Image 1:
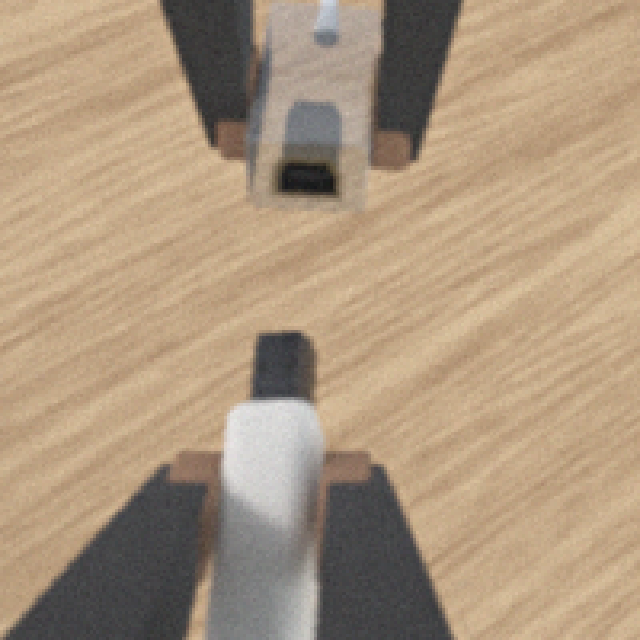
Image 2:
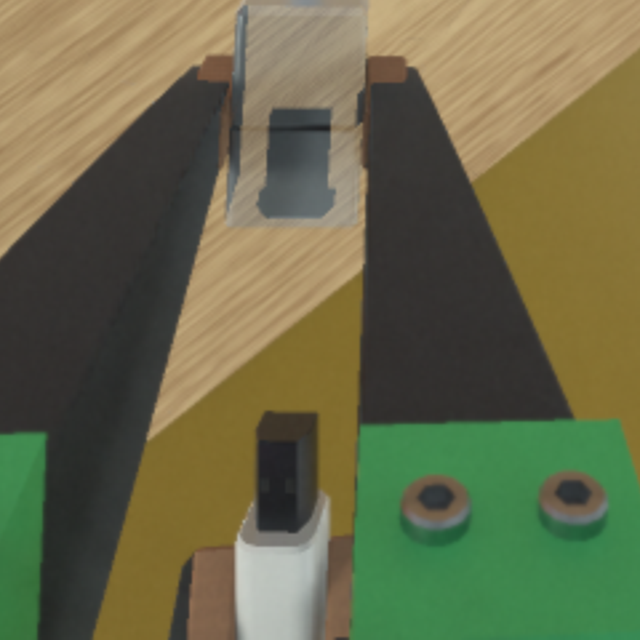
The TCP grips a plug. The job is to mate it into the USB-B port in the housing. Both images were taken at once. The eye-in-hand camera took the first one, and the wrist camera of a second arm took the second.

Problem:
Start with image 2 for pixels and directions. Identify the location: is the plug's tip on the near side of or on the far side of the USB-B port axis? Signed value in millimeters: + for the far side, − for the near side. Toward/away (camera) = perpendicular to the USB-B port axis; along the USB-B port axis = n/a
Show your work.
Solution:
Image 2: tip at [284, 426], USB-B port at [295, 202]
Image 1: tip at [284, 344], USB-B port at [306, 178]
Let g be the gap along the axis, d the offset away from image 2's camera, and s the offset to the right in image 2
s ≈ 0.0 mm
In image 2 it looks 28.5 mm out along the axis: 0.92 g - 0.38 d = 28.5
In image 1 it looks 22.6 mm out along the axis: 0.8 g + 0.6 d - 0.02 s = 22.6
Solving: g = 30.0 mm, d = -2.3 mm
Answer: -2.3

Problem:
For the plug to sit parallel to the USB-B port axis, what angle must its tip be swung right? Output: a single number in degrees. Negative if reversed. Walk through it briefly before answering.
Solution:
Tip at [284, 426]
20 mm back along its center line: [284, 575]
If it were straight, that would be at [277, 573]
The difference has a component of 6.9 px right
At about 7.32 px/mm, that's 6.9 / 7.32 = 0.9 mm
Its rear end leans asin(0.9 / 20) = 3° that way, so its tip points left
Answer: 3
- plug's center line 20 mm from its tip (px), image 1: [272, 483]
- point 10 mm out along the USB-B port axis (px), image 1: [299, 232]
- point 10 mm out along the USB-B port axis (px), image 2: [292, 273]
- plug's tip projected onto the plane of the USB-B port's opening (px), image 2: [295, 208]
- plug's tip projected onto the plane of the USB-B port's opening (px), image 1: [307, 169]

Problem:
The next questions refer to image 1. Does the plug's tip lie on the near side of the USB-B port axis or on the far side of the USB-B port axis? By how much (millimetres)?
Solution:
2.2 mm to the near side

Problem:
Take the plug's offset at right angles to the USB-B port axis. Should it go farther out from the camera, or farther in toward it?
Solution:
Farther out from the camera, 2.2 mm.
